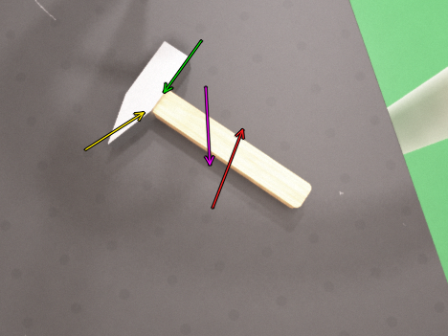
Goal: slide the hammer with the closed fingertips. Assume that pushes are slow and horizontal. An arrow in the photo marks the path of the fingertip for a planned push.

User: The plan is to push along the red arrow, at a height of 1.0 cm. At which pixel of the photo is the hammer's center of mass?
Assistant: (159, 97)

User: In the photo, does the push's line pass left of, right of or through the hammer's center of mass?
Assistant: Right of it

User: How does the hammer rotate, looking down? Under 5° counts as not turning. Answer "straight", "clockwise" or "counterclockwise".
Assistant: counterclockwise
